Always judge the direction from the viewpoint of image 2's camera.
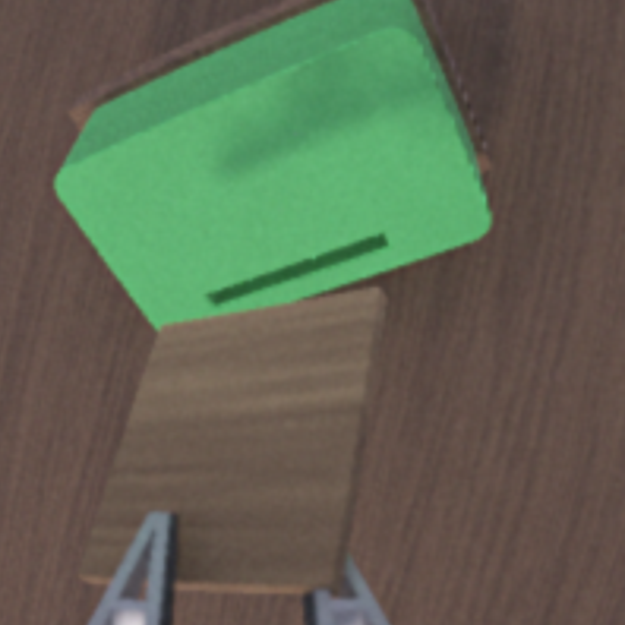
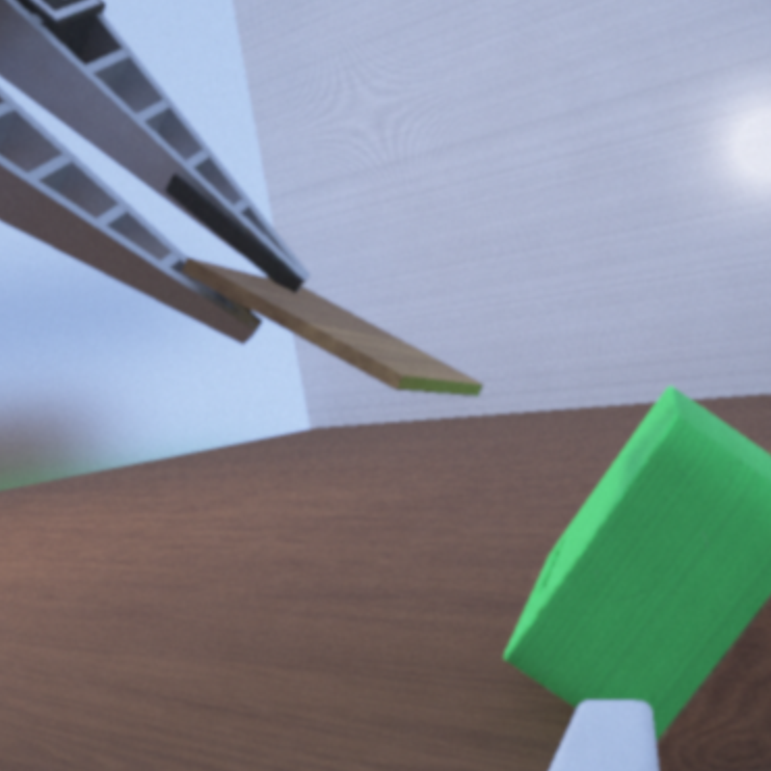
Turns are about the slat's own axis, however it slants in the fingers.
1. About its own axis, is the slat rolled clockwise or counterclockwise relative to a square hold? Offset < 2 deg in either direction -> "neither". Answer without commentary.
Clockwise
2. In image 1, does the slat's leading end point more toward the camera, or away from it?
Away
